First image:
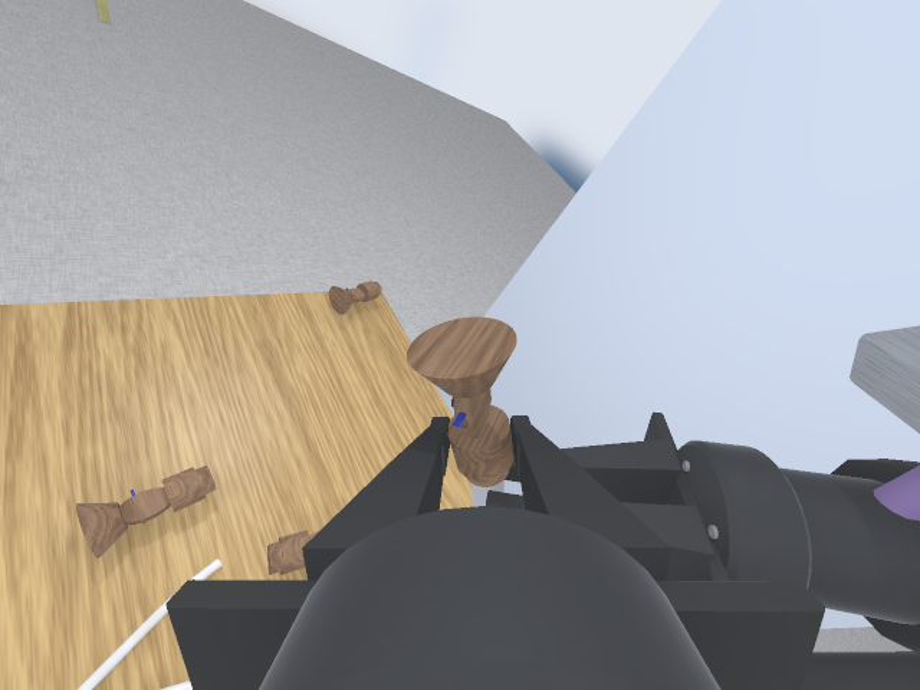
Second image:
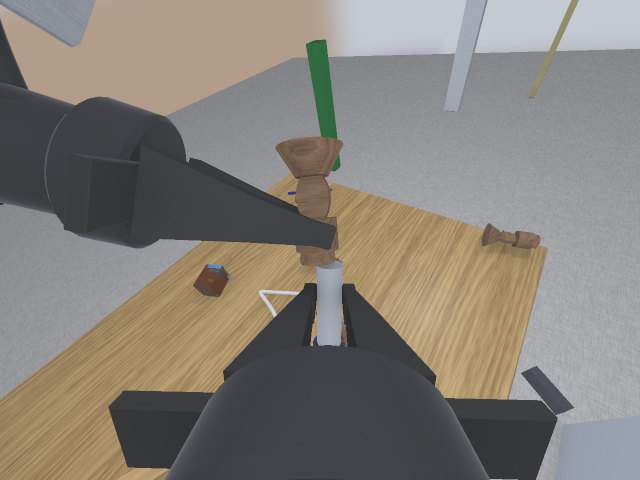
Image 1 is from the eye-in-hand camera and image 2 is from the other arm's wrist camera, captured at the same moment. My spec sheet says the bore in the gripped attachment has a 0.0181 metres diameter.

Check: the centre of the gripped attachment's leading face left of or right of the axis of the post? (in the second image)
Left
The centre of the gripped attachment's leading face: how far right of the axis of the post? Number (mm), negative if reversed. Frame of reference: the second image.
-7.2
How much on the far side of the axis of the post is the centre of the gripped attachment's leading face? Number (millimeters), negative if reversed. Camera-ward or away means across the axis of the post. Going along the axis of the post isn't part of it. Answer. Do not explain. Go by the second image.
-0.5
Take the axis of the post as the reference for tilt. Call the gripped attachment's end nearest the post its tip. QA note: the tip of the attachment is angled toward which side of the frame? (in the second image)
Right
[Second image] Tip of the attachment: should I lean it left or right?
Left.
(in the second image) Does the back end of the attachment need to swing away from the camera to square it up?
No
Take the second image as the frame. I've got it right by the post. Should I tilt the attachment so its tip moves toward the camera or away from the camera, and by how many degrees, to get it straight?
Tip away from the camera, 7°
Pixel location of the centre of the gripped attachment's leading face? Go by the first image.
[486, 467]
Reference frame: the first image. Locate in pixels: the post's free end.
[487, 458]
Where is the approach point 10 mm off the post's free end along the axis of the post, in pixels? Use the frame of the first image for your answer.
[487, 443]
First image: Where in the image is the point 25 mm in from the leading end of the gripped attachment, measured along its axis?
[479, 430]
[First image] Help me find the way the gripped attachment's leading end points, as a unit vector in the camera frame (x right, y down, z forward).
[0.17, 0.82, 0.55]
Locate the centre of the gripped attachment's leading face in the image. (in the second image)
[318, 262]
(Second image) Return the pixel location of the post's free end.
[329, 264]
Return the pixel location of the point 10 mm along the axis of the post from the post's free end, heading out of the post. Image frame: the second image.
[329, 249]
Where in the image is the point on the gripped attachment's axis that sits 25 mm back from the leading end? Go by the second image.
[315, 223]
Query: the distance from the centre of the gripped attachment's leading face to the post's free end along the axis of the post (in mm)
1.9
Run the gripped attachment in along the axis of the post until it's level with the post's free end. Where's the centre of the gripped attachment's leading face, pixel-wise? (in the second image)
[318, 264]
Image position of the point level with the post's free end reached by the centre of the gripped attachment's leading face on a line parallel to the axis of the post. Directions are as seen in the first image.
[486, 469]
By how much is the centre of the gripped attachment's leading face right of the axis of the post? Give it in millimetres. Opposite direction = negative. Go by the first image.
-0.6
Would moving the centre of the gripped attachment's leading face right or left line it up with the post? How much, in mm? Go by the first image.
0.6 mm right
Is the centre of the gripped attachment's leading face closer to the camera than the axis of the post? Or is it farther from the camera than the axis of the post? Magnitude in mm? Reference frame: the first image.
7.2 mm closer
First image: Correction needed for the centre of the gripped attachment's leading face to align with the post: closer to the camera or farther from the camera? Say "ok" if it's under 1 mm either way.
Farther
